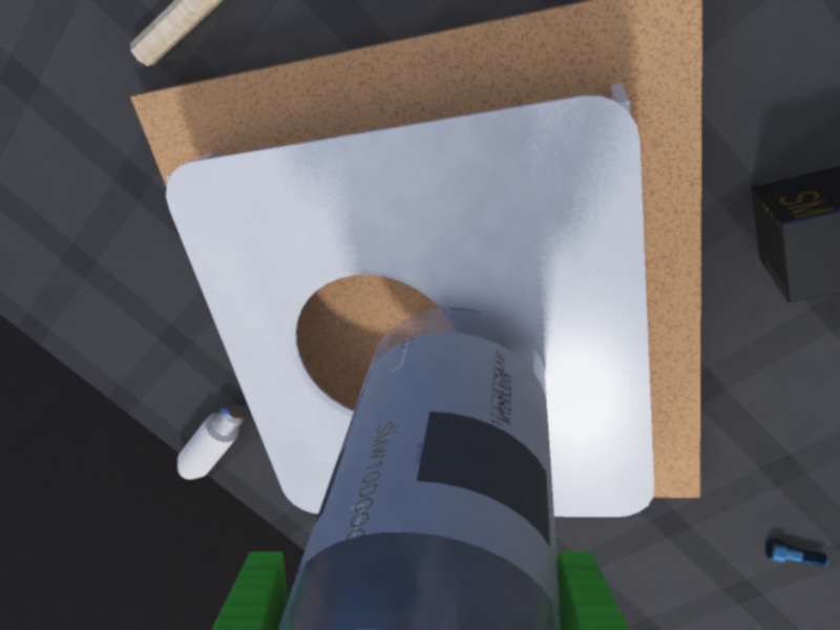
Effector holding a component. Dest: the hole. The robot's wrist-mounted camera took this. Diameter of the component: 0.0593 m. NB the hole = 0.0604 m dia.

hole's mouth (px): [375, 353]
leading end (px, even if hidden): [457, 379]
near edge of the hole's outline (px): [398, 282]
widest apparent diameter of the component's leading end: 163 px
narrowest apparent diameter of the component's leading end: 129 px
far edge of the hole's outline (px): [356, 414]
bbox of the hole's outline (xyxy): [294, 276, 460, 421]
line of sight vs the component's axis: 38°
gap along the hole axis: 4 mm
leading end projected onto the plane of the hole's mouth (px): [458, 373]
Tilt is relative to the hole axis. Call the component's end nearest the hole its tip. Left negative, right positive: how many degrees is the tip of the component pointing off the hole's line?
-4°
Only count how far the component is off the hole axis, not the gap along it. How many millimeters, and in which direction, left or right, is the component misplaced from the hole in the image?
29 mm, right
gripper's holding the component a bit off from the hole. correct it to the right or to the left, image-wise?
to the left
